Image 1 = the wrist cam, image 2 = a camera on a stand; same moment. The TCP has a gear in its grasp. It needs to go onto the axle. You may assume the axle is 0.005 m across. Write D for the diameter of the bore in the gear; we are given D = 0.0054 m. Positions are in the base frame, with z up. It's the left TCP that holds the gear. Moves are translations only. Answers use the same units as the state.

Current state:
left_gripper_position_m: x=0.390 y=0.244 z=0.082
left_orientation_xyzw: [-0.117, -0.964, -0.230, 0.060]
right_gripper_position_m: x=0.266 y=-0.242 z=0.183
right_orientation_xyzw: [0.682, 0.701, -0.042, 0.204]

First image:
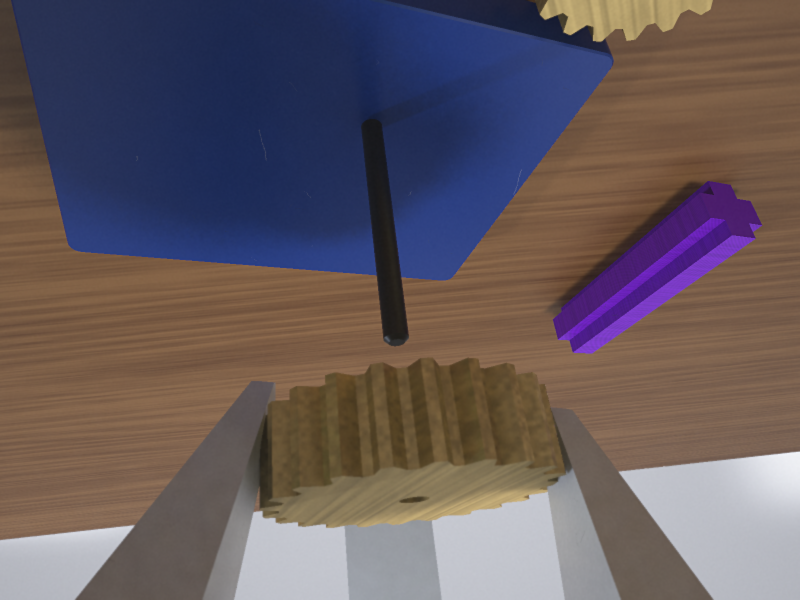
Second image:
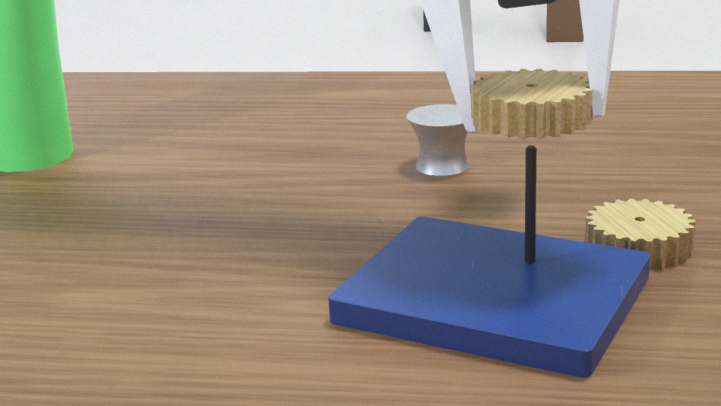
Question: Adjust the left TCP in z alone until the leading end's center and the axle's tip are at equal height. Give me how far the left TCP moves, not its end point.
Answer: x=0.000 y=0.000 z=-0.014
